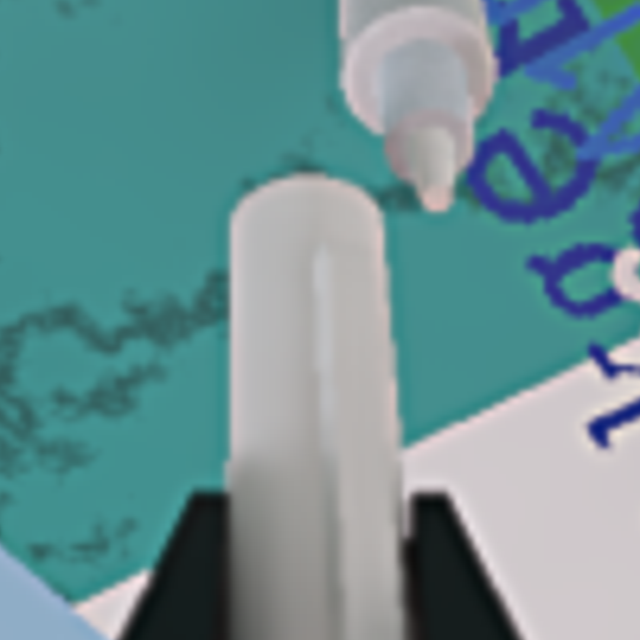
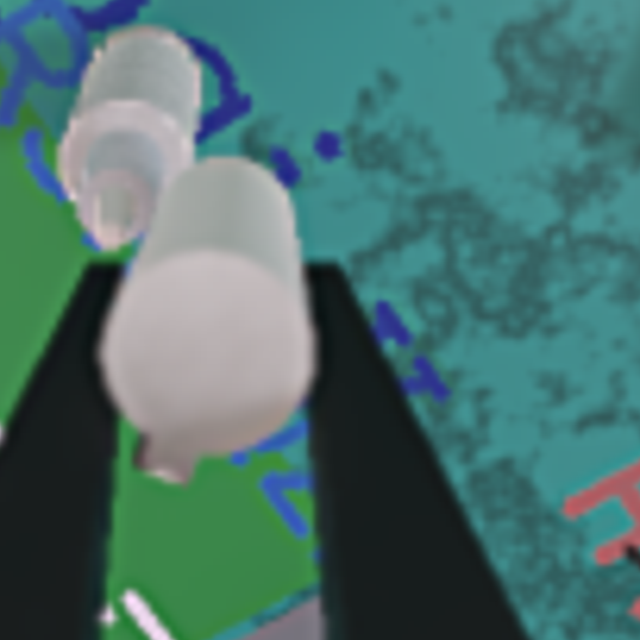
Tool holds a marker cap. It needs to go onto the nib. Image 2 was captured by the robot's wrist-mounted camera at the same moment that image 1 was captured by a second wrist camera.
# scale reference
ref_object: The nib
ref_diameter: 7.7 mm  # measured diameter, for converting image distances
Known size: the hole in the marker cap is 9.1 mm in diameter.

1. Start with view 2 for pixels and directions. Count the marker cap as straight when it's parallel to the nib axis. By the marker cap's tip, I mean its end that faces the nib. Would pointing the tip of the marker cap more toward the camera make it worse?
No
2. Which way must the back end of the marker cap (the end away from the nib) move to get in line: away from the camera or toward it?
Away from the camera
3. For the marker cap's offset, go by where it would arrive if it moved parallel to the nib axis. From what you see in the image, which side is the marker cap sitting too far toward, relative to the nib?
The right
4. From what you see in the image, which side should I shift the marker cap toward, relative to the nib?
The left
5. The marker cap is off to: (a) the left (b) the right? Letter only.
b
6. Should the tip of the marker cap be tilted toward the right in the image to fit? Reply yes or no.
no
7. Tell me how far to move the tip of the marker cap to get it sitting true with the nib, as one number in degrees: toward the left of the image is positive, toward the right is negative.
2°
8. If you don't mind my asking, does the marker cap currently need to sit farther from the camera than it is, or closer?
farther
